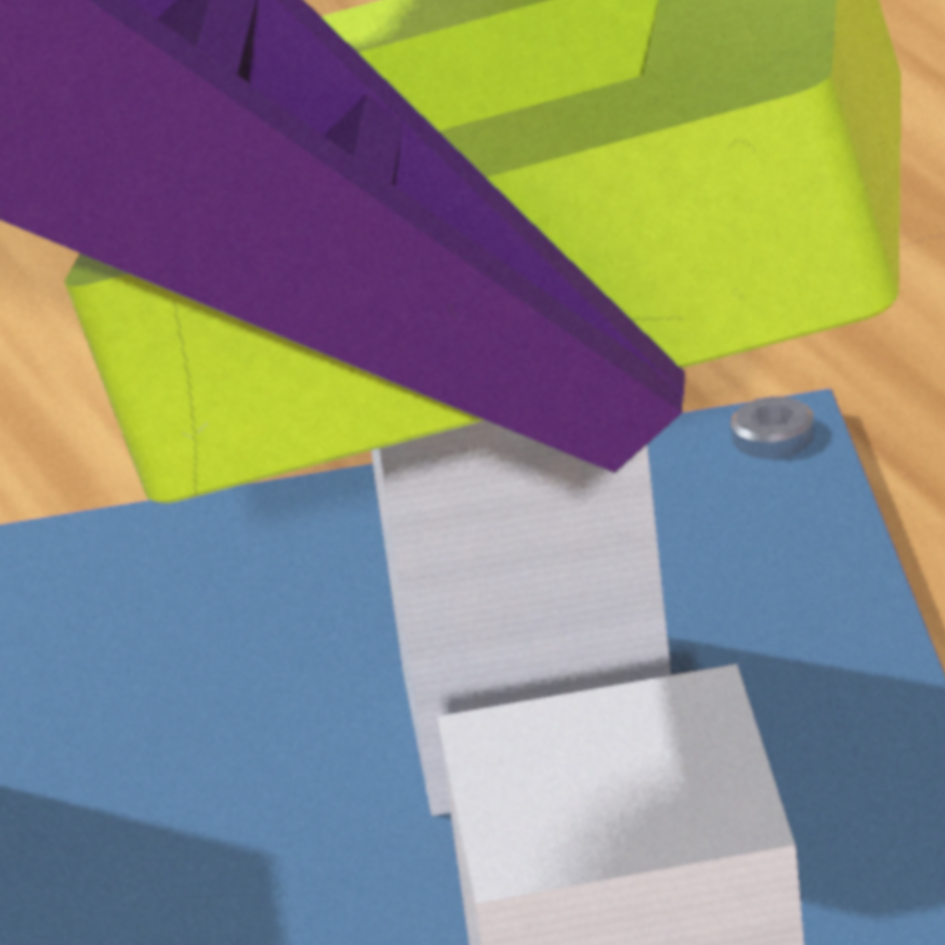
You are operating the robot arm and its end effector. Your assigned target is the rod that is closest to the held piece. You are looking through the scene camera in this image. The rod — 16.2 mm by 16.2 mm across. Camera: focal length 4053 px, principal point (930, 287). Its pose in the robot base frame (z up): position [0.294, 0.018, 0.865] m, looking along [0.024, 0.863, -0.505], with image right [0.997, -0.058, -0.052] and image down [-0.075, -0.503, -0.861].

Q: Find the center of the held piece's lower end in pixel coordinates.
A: (551, 274)
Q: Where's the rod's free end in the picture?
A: (611, 779)
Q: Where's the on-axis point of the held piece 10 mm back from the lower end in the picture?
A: (488, 89)
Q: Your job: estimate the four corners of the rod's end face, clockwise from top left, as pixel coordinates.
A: (437, 716), (736, 664), (794, 845), (475, 903)
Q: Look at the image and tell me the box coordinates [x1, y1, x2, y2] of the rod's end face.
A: [437, 664, 794, 903]
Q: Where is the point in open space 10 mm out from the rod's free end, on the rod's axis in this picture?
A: (593, 621)
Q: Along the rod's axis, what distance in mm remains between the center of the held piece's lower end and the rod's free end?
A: 27.8 mm
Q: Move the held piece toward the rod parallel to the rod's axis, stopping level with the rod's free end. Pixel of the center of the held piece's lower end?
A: (603, 729)
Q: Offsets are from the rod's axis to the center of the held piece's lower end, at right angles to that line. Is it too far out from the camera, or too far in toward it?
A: Too far out from the camera, 4.4 mm.
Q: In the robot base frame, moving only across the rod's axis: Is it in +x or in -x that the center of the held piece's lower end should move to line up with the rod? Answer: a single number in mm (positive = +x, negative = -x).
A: 0.5
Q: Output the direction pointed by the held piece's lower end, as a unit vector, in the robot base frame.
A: [0.21, -0.17, -0.96]
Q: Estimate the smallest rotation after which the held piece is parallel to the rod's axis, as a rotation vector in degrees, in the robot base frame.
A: [10, 12, 0]
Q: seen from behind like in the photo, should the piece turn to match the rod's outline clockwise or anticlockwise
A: anticlockwise
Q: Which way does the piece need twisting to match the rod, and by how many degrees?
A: Counterclockwise, 11°
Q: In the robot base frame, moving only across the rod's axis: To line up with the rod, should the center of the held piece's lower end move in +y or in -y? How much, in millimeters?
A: -y, 4.4 mm
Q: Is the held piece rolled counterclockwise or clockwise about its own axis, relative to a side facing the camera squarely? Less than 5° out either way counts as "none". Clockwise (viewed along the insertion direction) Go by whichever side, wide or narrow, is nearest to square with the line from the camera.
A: Clockwise
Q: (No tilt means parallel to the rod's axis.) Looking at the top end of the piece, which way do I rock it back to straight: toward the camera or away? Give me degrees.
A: Toward the camera, 11°
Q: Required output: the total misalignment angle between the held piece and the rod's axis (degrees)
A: 16°
